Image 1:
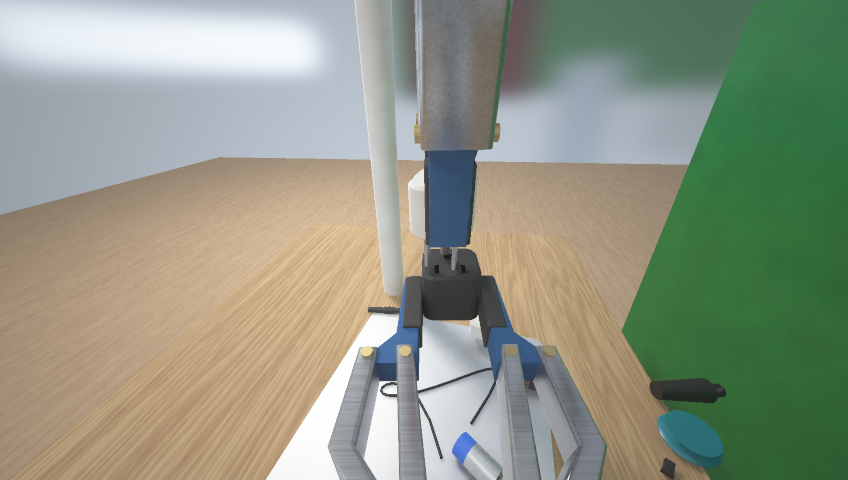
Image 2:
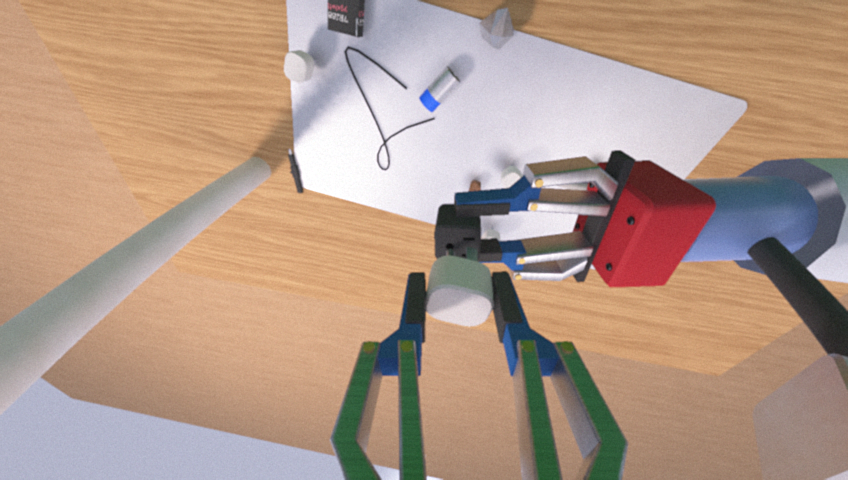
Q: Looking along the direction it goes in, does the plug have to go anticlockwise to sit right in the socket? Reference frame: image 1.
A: Yes

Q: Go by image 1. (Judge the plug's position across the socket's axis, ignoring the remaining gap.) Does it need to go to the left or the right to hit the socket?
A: right
